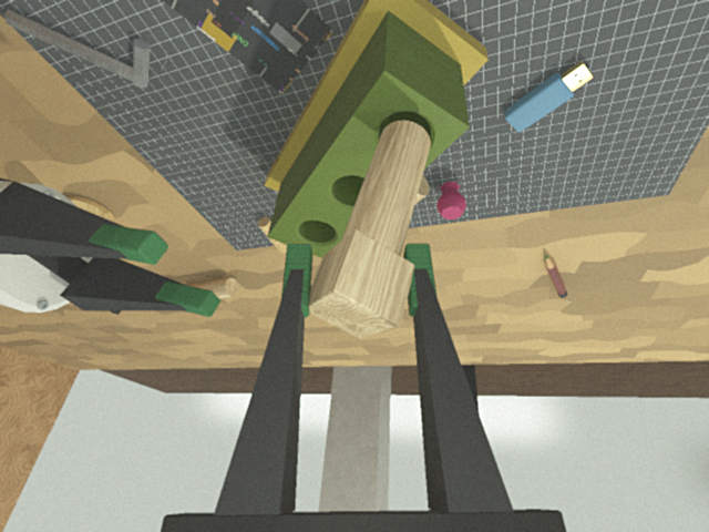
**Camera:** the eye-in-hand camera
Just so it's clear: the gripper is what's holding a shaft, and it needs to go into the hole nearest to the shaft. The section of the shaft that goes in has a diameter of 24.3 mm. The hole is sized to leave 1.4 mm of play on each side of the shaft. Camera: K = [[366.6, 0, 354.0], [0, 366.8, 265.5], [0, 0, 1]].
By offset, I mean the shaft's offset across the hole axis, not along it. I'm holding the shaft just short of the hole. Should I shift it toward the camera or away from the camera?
I should shift it away from the camera.
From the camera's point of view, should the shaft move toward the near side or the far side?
Toward the far side.
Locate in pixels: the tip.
[405, 142]
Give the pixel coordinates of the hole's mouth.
[404, 137]
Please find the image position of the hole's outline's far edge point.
[404, 157]
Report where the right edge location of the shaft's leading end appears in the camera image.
[430, 144]
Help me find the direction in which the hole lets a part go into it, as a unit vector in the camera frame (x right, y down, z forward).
[0.08, -0.85, 0.53]
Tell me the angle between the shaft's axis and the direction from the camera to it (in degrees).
40.2
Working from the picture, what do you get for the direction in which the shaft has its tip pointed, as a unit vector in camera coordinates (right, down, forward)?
[0.28, -0.82, 0.50]
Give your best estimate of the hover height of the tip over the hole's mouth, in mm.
9
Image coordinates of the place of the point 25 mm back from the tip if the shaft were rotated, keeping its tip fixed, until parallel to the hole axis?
[405, 179]
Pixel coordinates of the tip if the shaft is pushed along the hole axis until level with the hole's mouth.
[405, 130]
